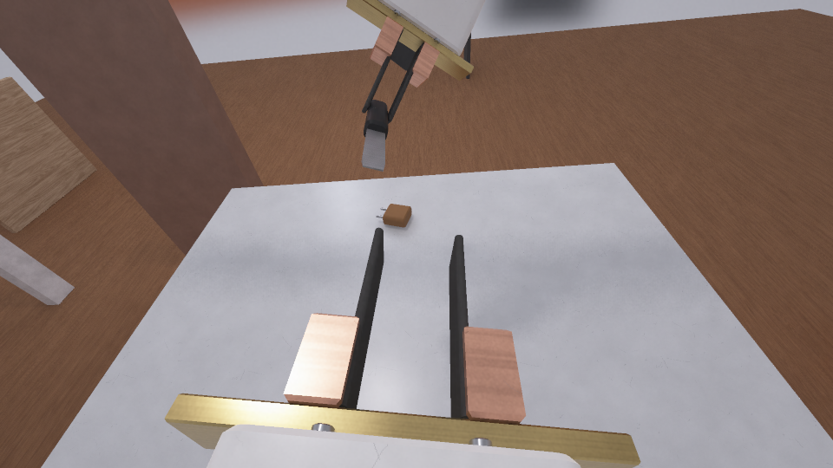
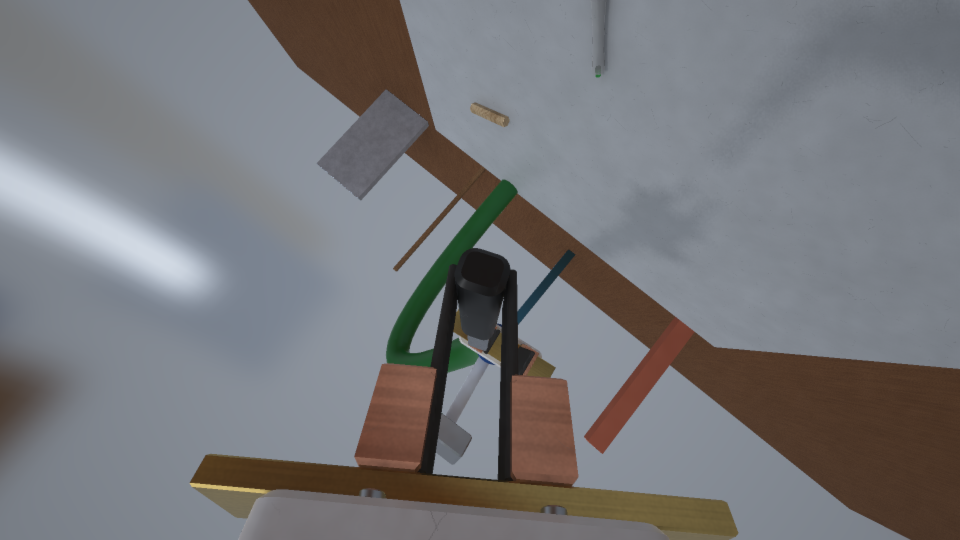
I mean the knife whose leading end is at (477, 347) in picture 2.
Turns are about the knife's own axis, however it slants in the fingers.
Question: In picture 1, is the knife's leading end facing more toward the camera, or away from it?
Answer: Toward
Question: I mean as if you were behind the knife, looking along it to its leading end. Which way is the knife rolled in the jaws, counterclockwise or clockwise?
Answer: Clockwise
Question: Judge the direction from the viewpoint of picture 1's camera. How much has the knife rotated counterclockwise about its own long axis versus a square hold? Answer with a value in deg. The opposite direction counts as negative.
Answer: 14
